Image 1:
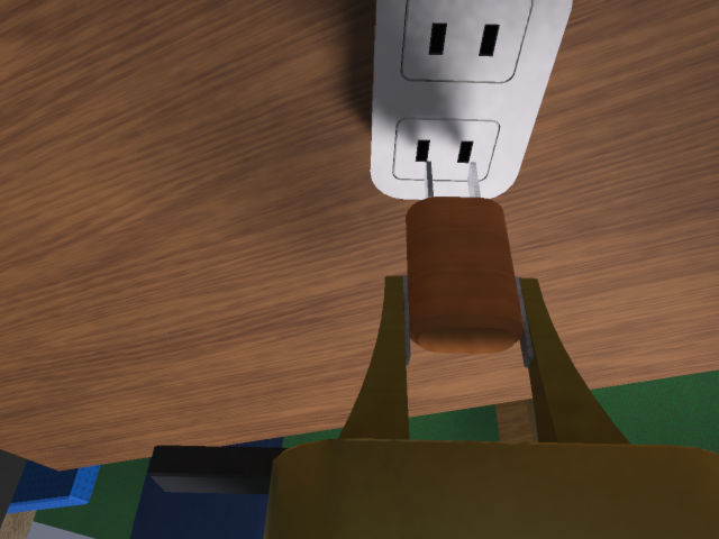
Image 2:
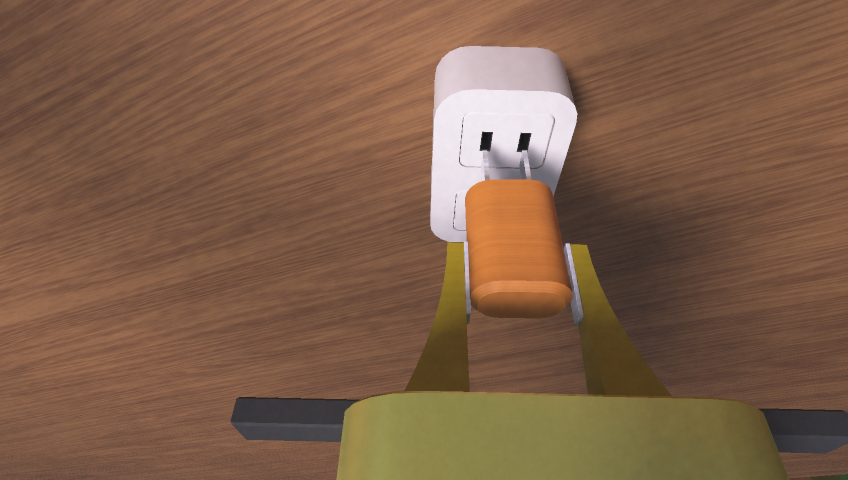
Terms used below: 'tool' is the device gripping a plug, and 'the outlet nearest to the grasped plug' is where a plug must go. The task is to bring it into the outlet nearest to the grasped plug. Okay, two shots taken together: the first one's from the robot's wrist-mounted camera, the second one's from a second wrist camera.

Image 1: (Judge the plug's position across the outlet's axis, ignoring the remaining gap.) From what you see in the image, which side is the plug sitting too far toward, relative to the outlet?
The right
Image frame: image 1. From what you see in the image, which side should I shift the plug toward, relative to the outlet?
The left
